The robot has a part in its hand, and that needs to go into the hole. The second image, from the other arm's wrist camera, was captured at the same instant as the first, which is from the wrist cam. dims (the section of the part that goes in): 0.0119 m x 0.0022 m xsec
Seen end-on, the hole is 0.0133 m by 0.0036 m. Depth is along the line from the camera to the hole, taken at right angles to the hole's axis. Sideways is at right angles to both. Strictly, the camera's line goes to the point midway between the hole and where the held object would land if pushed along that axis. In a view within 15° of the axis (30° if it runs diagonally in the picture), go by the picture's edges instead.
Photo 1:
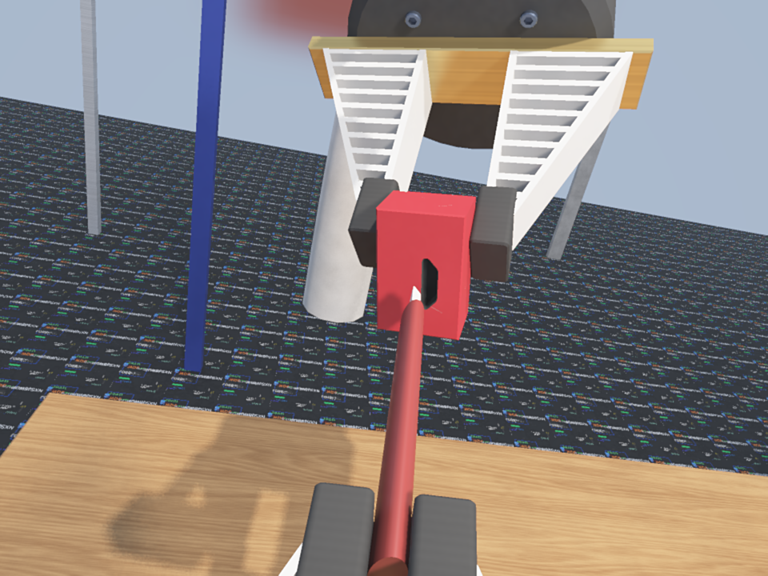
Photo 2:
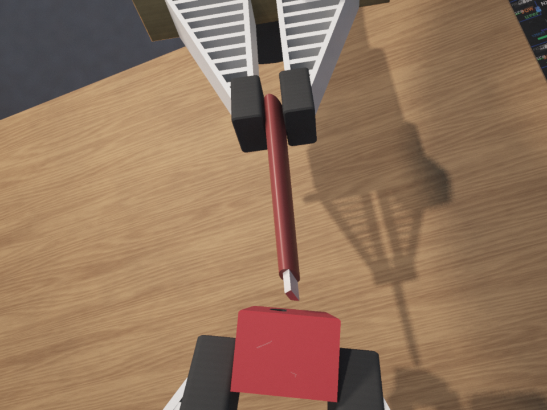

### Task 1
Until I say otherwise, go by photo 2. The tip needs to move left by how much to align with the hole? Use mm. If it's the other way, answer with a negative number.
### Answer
3.1
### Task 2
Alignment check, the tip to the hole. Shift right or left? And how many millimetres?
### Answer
3.1 mm left
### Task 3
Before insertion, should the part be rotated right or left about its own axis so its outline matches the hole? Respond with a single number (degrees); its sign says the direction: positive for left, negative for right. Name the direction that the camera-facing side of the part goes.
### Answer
-11.7
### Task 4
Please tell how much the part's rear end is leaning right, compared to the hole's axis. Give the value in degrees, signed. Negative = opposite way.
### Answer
-9.2
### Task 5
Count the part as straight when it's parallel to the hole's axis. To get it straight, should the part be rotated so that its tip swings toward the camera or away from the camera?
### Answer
Away from the camera
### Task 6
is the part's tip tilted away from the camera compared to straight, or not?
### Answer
no
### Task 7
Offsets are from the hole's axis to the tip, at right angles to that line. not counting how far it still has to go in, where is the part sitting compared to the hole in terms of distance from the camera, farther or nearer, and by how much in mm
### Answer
farther, 3.8 mm
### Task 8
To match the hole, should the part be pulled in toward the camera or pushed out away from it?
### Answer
Pulled in
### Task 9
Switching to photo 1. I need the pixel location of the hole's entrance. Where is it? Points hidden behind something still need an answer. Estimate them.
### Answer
[429, 285]
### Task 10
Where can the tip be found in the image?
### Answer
[413, 304]
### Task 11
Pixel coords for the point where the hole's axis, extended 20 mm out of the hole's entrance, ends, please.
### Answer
[410, 323]
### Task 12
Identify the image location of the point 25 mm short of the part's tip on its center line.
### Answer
[405, 384]
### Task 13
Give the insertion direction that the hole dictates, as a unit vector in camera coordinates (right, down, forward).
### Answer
[0.28, -0.41, 0.87]
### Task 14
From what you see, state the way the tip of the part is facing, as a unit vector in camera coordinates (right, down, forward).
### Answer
[0.11, -0.66, 0.75]
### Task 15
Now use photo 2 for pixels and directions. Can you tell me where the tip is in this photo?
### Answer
[291, 296]
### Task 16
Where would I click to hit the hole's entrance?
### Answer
[278, 309]
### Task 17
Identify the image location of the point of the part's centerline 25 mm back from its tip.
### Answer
[283, 212]
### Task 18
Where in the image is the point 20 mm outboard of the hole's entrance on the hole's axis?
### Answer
[284, 231]
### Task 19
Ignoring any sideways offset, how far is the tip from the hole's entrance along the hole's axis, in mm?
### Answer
3.6 mm
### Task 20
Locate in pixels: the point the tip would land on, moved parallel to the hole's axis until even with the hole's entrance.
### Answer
[290, 310]
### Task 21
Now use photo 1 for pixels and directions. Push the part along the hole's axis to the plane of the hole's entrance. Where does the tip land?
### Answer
[416, 297]
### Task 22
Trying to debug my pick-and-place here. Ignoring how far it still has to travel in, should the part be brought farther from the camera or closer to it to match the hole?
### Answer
Closer
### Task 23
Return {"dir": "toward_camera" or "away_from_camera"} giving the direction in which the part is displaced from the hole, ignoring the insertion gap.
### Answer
{"dir": "away_from_camera"}
